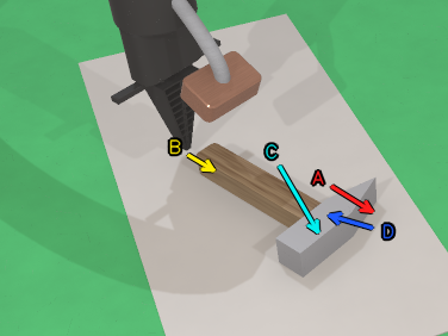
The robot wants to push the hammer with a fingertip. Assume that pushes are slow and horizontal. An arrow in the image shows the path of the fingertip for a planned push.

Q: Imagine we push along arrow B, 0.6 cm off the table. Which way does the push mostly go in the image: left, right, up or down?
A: right

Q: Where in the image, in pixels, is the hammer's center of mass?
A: (320, 225)

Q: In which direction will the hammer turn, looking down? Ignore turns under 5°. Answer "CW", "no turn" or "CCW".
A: no turn
